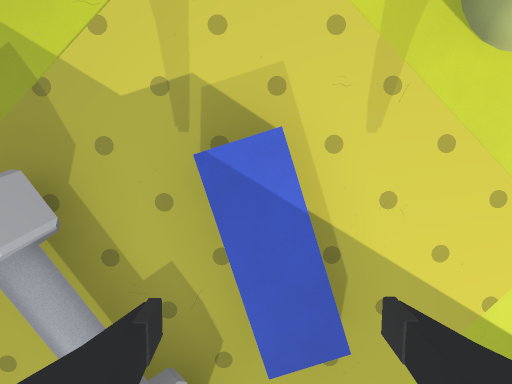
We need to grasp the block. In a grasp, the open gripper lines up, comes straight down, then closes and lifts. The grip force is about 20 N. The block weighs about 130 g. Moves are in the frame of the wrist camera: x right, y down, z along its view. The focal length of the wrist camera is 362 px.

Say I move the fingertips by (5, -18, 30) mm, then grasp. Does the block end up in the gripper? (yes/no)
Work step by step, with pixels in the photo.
Open fingertips: (188, 258) and (370, 257)
Their height above the table: 30 mm
Way in: clear.
Between the pads: nothing. They close 4 mm short of it.
Answer: no
